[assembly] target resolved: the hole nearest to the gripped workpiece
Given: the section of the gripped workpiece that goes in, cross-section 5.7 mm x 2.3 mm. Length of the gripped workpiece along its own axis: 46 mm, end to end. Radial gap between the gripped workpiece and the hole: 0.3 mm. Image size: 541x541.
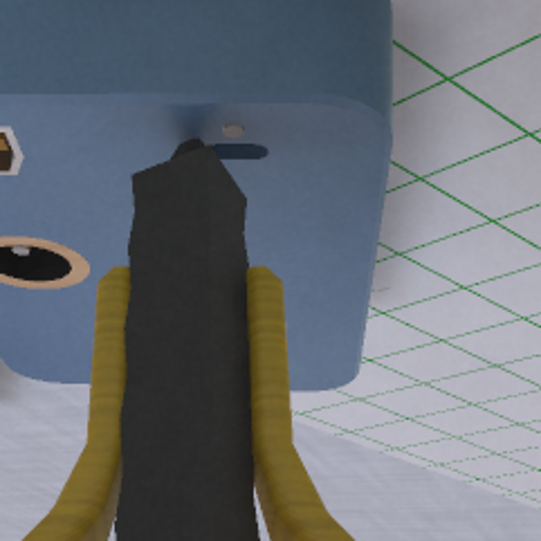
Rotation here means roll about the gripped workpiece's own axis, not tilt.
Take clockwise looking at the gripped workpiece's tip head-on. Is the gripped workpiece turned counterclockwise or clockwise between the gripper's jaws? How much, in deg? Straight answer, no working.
clockwise, 27°

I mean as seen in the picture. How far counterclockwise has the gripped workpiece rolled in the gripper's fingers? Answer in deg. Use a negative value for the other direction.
27

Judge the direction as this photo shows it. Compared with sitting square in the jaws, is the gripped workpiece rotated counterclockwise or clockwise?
counterclockwise

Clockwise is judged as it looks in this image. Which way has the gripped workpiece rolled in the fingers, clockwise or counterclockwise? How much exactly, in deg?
counterclockwise, 27°
